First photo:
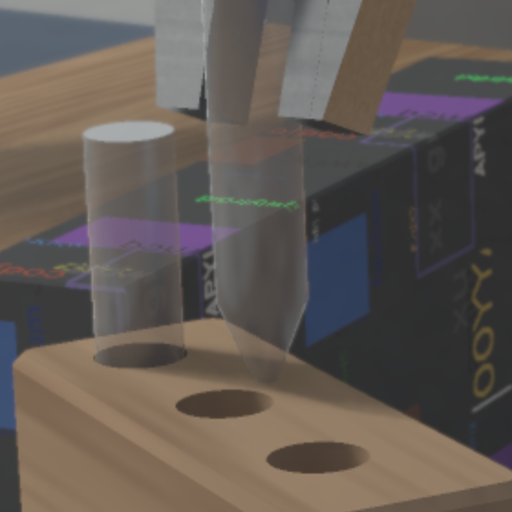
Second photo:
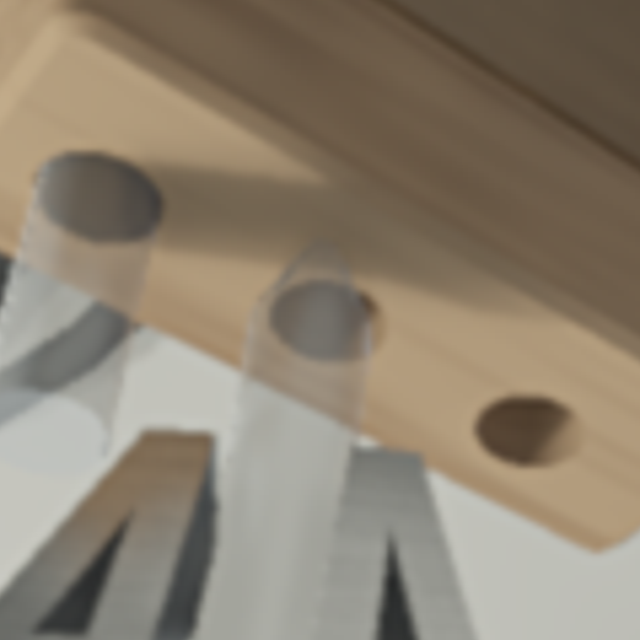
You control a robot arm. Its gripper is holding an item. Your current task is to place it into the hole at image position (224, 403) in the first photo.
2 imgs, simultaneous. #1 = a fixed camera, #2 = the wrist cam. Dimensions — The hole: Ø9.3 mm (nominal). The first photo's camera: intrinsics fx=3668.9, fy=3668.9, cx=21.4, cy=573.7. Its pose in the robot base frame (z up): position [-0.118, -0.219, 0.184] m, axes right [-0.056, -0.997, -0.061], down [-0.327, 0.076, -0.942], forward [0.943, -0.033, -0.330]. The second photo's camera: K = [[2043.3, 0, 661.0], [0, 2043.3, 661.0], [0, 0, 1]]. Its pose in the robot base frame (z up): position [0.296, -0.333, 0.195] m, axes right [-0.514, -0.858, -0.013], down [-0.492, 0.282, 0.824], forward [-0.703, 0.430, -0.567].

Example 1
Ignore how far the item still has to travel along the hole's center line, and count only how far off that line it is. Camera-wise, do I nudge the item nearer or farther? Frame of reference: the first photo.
nearer
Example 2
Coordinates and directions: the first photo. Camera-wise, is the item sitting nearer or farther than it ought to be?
farther
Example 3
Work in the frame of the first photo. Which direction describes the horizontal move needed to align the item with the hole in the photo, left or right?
Left
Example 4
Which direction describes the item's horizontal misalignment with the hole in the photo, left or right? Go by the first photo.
Right
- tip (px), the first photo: (265, 379)
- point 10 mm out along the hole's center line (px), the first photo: (220, 300)
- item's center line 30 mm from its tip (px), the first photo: (251, 70)
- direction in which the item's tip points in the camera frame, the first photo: [0.06, 0.94, 0.33]
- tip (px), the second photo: (323, 250)
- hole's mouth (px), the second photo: (328, 323)
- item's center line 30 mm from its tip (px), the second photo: (274, 573)
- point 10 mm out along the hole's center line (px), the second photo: (314, 420)
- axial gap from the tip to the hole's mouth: 0.2 mm
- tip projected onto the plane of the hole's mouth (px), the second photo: (323, 248)
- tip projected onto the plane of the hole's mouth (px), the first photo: (265, 381)
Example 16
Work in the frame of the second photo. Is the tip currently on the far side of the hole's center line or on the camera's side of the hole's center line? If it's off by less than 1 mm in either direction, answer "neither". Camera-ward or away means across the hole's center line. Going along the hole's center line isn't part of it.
camera's side
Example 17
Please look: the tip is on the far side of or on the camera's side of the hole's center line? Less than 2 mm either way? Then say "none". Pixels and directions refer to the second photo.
camera's side
